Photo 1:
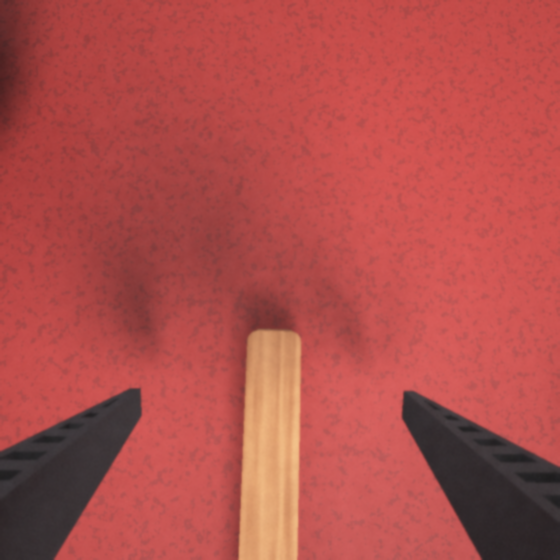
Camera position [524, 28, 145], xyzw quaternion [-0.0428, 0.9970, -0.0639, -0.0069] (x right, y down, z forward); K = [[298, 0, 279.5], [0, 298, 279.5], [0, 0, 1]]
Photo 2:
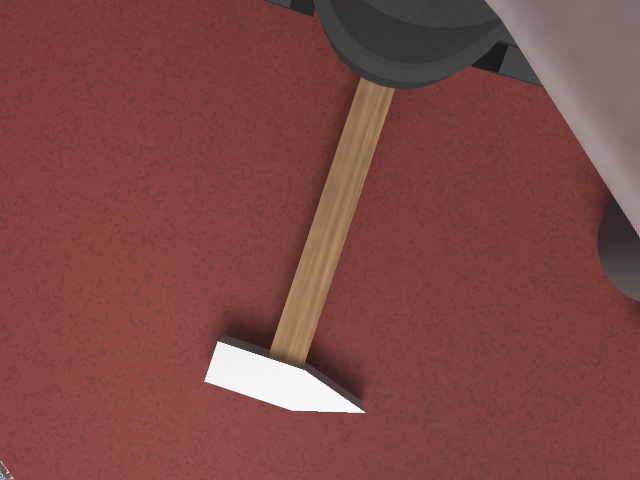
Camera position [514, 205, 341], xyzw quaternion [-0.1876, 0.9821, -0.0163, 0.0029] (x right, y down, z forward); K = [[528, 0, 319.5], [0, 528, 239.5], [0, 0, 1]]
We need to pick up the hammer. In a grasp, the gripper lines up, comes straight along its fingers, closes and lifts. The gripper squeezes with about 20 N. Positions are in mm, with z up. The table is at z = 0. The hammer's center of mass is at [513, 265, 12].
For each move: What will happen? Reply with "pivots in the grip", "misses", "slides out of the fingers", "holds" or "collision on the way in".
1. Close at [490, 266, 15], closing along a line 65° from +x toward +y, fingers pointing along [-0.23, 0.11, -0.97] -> holds
